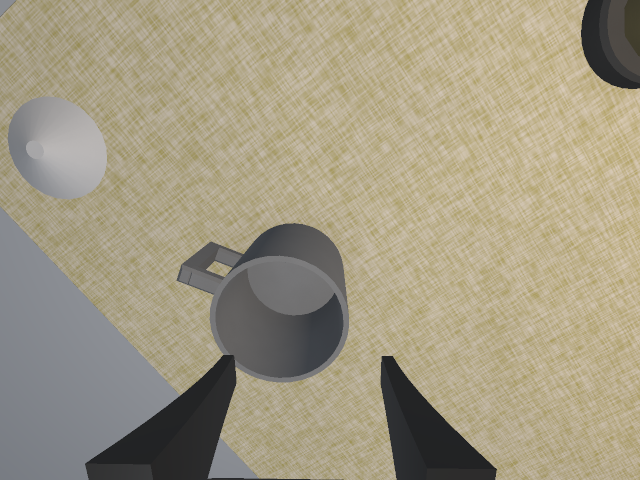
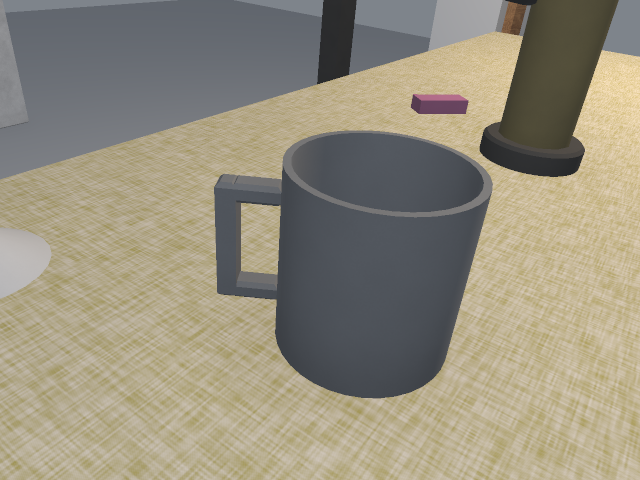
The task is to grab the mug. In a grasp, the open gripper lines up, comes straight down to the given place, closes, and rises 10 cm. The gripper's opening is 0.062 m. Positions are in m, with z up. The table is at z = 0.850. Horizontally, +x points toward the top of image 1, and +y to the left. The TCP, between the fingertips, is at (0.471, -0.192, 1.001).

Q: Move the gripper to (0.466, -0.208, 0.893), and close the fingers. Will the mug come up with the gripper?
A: Yes.

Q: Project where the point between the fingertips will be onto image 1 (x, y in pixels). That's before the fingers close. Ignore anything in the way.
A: (338, 282)

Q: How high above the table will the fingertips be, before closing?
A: 0.043 m
